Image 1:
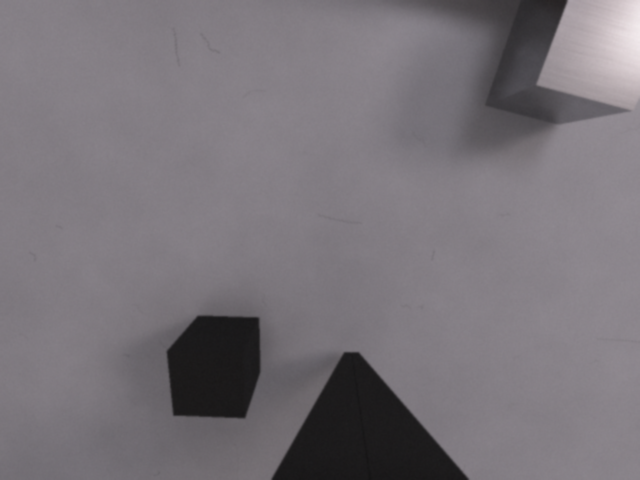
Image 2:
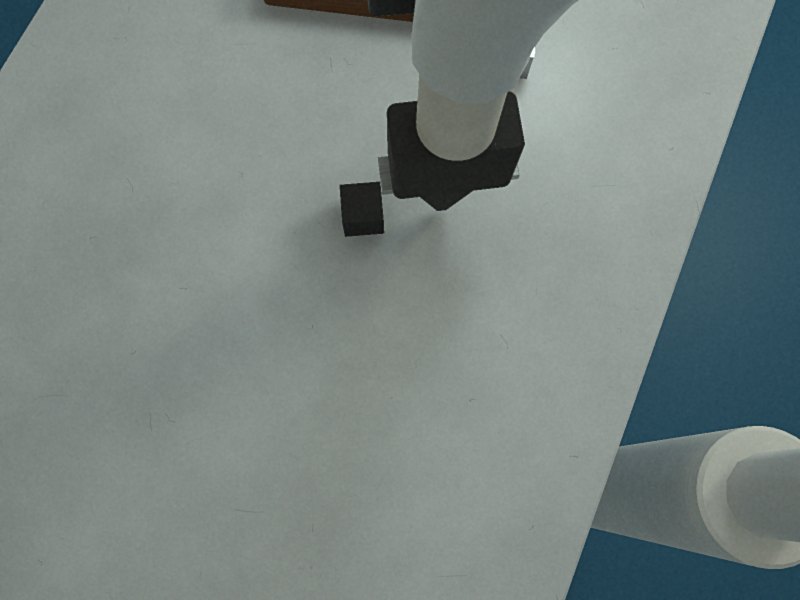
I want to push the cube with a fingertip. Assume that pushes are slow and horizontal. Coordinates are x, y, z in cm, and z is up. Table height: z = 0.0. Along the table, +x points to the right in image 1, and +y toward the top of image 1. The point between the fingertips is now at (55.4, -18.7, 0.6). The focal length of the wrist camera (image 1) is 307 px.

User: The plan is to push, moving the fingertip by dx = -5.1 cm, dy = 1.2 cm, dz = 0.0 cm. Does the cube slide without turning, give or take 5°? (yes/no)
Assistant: no

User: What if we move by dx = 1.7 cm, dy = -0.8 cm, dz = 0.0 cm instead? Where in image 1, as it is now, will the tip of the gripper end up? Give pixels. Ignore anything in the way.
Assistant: (387, 372)

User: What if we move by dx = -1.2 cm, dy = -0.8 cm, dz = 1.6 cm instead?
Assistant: (325, 396)

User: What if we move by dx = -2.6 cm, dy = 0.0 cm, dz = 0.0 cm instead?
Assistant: (294, 355)

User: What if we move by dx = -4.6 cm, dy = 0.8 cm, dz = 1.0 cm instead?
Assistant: (243, 351)

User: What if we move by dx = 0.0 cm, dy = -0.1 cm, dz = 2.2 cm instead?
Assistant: (355, 391)
